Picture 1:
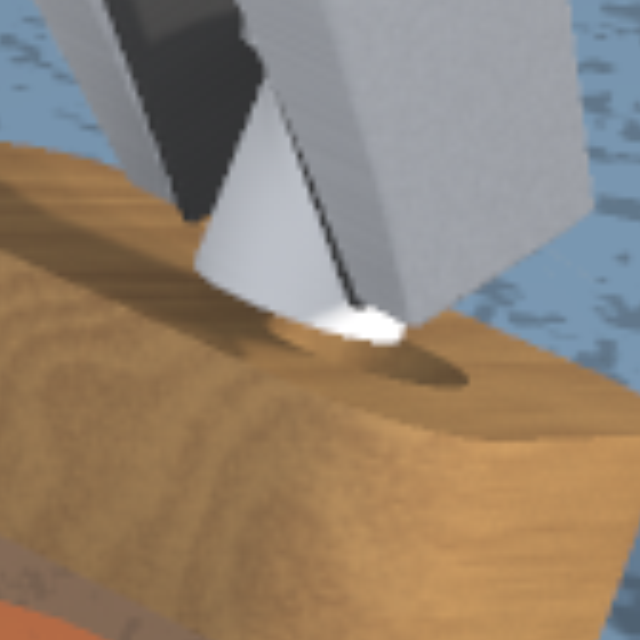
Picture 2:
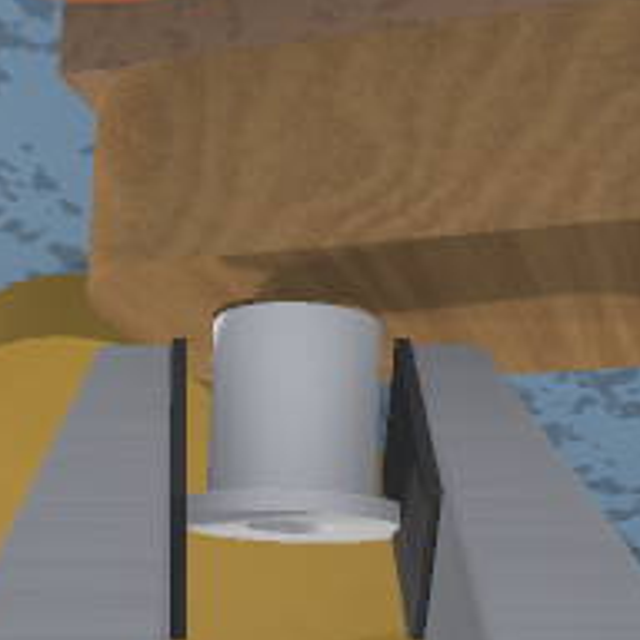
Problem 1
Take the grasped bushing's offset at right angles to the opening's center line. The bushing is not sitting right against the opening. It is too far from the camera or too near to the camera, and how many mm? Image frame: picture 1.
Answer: Too near to the camera, by 5.1 mm.
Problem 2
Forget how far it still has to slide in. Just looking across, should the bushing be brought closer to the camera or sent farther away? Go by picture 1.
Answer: farther away
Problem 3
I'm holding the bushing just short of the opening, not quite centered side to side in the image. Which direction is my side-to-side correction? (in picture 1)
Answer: Rightward.
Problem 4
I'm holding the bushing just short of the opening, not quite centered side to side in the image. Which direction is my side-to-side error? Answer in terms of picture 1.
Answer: Leftward.
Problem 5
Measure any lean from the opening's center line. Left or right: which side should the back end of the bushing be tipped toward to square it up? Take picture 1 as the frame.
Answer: Left
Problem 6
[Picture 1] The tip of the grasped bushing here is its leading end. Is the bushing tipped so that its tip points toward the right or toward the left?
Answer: Its tip points toward the left.
